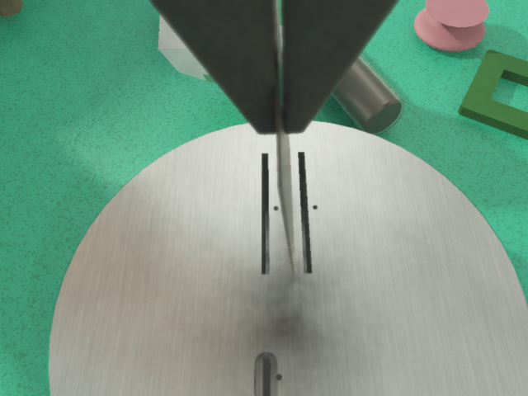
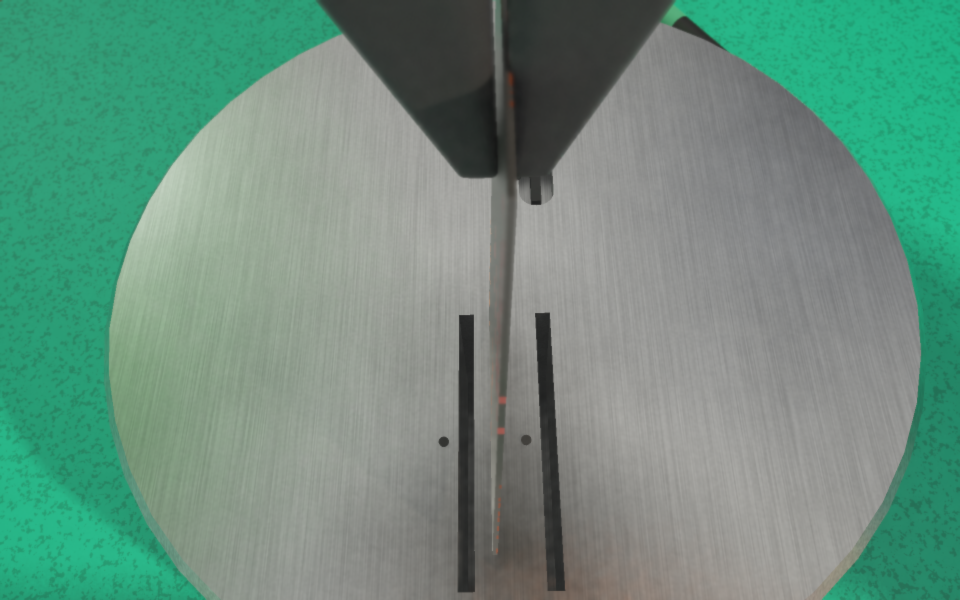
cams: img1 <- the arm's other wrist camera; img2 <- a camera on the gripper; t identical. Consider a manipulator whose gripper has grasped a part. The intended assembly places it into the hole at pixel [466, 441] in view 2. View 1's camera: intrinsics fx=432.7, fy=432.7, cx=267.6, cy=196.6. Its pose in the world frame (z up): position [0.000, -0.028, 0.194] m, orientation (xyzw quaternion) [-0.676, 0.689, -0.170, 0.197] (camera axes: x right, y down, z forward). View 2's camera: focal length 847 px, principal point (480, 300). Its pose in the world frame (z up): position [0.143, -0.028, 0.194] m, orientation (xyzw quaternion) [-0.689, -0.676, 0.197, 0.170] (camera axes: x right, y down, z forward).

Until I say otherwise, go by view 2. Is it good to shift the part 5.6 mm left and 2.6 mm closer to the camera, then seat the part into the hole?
Not yet. Tilt the part's upper end 4 degrees left and 8 degrees closer to the camera, pivoting on its leading end. Then make that move, and slide it straight in.
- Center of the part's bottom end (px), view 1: (291, 210)
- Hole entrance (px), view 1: (304, 207)
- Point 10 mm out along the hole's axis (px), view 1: (305, 195)
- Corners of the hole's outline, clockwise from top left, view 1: (297, 151), (304, 151), (312, 273), (303, 273)
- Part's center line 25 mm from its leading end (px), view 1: (288, 185)
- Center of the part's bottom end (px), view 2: (492, 418)
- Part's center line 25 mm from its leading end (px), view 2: (495, 342)
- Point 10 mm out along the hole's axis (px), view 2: (463, 422)
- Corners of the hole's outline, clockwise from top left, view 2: (459, 315), (473, 314), (474, 592), (457, 592)
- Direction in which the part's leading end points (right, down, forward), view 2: [0.00, 0.62, 0.79]
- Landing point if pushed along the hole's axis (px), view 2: (493, 425)
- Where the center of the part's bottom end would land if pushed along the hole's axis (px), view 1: (291, 214)

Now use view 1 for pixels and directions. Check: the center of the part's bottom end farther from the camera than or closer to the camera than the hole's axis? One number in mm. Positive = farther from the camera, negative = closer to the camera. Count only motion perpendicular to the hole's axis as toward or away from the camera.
-3.5

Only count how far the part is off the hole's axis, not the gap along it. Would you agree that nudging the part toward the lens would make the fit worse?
Yes
